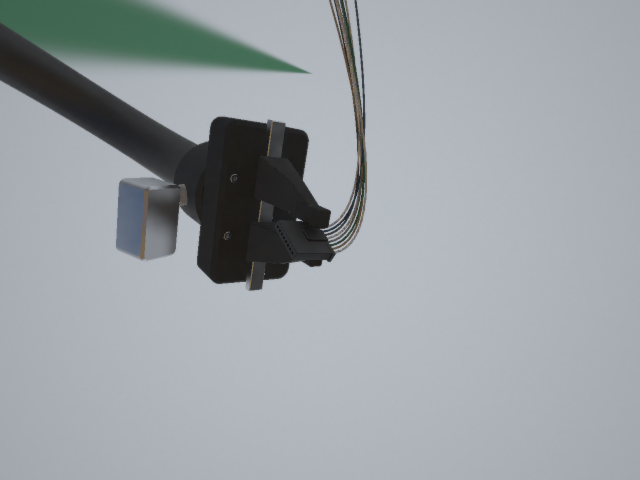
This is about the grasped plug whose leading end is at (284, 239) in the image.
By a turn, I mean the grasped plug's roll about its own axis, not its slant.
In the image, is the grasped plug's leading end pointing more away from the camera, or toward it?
Toward

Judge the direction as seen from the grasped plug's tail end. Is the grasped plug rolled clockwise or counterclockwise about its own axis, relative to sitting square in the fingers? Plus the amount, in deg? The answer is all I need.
Counterclockwise, 27°

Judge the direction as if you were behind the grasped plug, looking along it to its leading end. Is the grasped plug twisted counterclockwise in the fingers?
Yes

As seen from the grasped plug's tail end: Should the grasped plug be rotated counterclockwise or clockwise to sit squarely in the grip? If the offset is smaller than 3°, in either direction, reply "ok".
Clockwise

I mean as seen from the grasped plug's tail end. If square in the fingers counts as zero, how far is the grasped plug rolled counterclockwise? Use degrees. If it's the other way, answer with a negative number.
27
